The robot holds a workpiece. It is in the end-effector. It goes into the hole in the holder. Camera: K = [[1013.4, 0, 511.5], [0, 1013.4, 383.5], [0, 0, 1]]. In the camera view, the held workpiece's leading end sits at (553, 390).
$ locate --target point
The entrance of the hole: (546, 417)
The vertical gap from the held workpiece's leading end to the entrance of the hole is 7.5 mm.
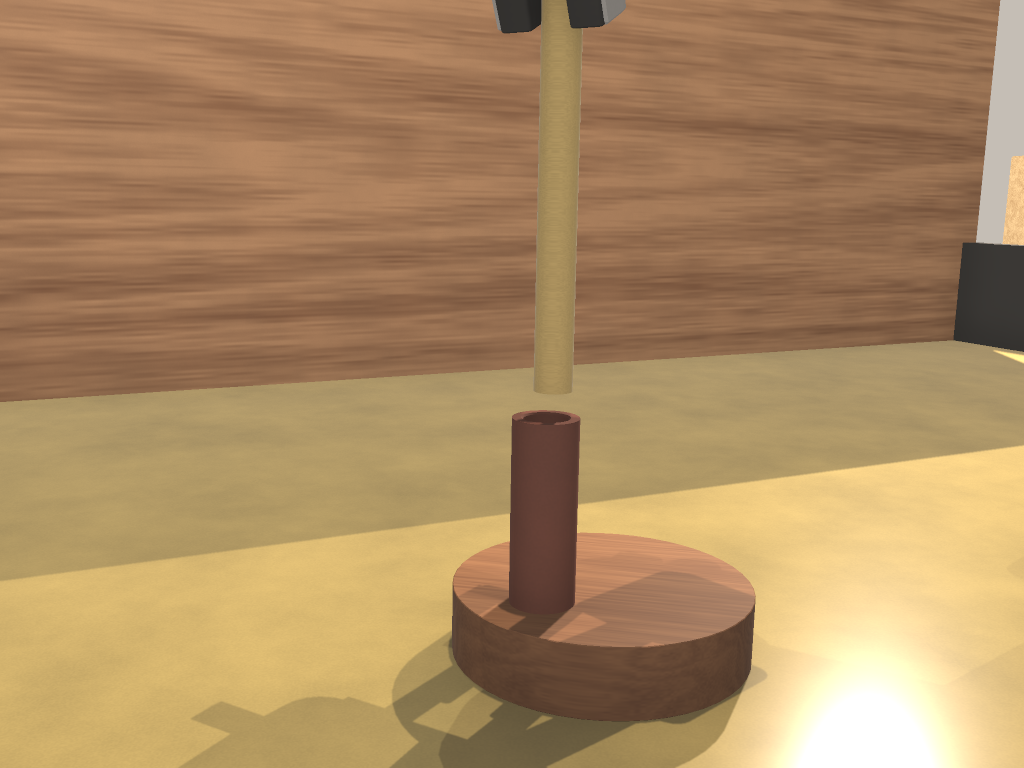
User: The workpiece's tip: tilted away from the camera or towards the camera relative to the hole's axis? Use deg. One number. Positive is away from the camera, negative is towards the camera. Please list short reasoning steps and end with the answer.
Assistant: If it were straight, the workpiece would be seen about 79° from end-on
It's seen about 79° from end-on
Its back end leans 79 - 79 = 0°
=> 0
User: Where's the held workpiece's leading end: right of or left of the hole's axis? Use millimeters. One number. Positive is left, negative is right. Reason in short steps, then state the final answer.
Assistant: Tip at (553, 390), hole at (546, 417)
Gap along the axis ≈ 7.5 mm
Pushed straight in, it lands at (552, 414)
Its miss has a component of 6.2 px right
Scale that way ≈ 3.28 px/mm
Offset = 6.2 / 3.28 = 1.9 mm
=> -1.9
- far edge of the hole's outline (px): (546, 412)
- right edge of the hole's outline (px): (569, 417)
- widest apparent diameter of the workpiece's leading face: 39 px
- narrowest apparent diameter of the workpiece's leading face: 7 px
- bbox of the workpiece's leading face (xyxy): [533, 387, 572, 394]
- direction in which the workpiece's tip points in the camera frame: [-0.02, 0.98, 0.18]
